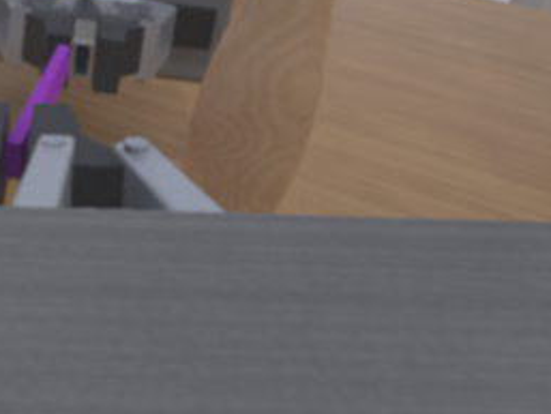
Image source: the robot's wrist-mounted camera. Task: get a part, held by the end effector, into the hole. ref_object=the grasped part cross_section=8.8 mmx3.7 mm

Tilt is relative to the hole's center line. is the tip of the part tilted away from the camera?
no
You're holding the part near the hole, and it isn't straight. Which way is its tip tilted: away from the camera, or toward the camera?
toward
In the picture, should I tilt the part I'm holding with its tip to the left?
Yes
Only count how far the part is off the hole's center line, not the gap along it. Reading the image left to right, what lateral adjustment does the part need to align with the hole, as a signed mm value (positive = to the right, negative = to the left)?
+5.8 mm
